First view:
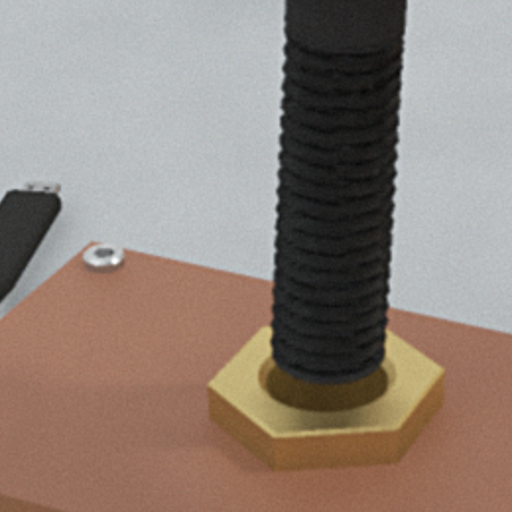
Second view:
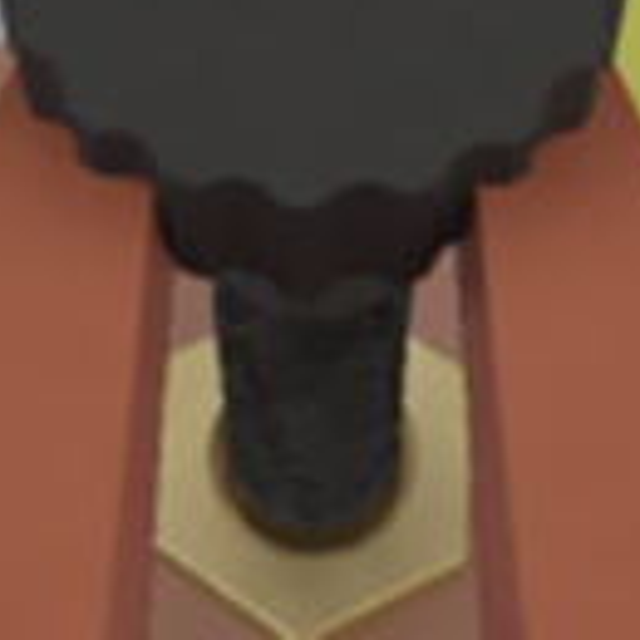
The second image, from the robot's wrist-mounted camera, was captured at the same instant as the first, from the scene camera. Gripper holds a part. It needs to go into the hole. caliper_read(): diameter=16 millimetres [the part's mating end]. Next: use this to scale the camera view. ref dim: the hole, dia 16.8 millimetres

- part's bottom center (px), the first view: (327, 355)
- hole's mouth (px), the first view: (327, 374)
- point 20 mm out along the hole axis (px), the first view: (326, 245)
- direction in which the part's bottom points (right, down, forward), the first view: [-0.08, 0.90, 0.42]
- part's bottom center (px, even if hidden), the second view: (313, 439)
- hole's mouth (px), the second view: (312, 452)
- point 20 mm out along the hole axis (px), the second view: (306, 362)
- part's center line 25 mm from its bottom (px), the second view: (312, 336)
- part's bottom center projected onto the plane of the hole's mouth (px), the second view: (313, 452)
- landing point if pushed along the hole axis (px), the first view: (327, 374)

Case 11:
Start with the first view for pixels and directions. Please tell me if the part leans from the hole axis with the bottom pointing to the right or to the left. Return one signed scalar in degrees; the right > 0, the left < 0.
-3
